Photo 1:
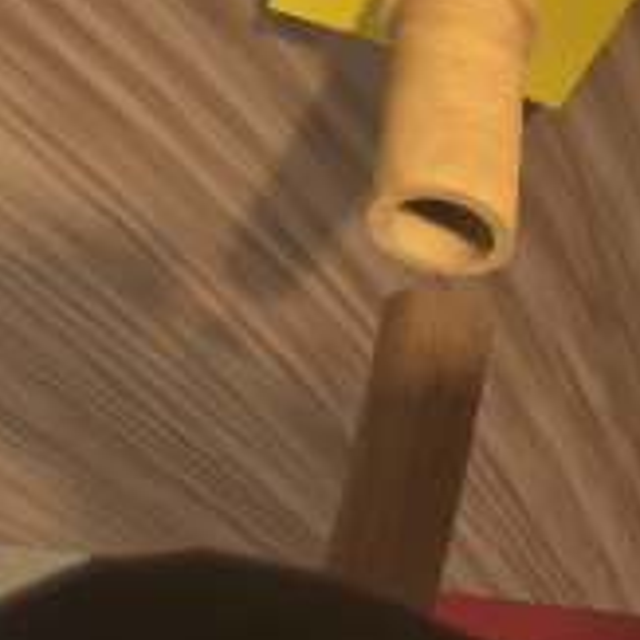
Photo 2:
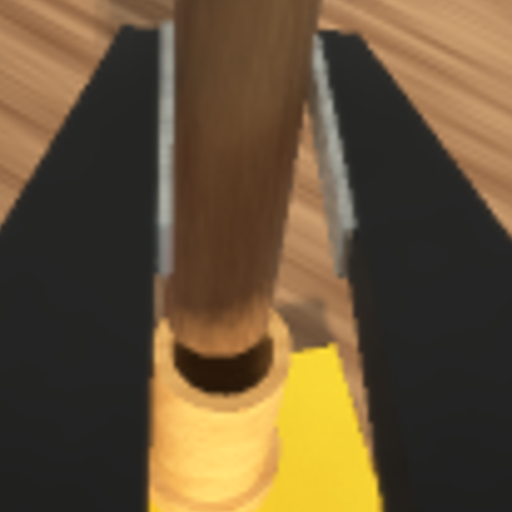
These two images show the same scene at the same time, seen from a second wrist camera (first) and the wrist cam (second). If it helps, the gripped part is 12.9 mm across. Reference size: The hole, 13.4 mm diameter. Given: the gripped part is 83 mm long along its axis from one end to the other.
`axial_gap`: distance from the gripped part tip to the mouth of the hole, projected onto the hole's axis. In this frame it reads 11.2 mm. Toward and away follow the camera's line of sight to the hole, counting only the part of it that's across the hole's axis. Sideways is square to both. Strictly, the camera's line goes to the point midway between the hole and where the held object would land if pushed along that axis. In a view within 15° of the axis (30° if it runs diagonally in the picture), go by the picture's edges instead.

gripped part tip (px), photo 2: (217, 309)
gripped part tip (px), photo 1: (437, 317)
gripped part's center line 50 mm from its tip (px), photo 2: (245, 27)

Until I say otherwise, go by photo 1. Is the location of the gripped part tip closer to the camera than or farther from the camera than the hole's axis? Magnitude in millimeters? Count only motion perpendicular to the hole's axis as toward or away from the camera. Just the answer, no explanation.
farther, 0.6 mm
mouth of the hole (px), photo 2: (222, 349)
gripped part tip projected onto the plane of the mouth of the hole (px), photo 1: (448, 237)
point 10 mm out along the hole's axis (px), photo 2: (227, 314)
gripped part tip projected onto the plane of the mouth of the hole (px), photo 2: (213, 349)

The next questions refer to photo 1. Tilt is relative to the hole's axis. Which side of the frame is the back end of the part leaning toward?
Left

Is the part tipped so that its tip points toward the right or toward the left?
Its tip points toward the right.
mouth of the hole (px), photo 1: (440, 233)
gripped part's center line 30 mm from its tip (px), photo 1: (382, 569)
